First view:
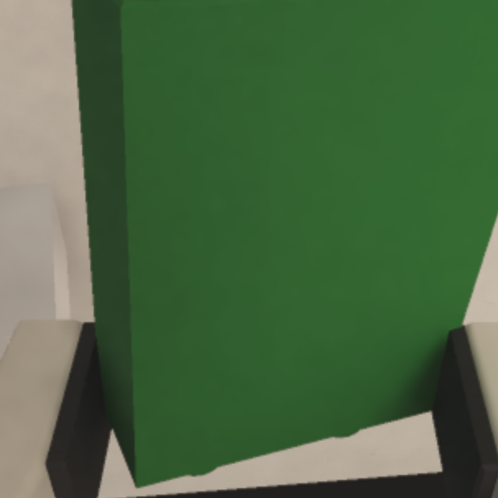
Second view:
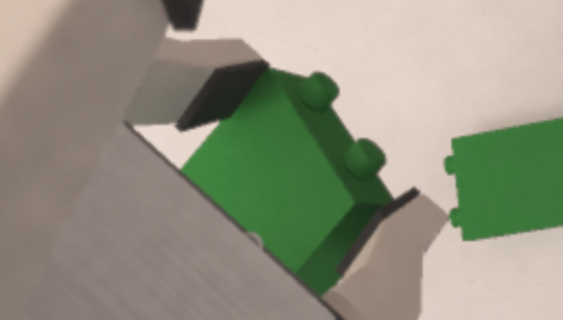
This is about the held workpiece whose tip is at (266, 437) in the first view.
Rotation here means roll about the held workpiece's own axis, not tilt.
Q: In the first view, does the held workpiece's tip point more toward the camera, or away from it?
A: away

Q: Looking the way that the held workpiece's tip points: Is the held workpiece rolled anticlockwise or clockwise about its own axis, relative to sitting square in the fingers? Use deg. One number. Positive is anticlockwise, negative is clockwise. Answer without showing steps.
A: +24

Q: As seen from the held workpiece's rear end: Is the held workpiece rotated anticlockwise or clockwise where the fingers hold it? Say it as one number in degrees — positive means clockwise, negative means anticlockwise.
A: -24
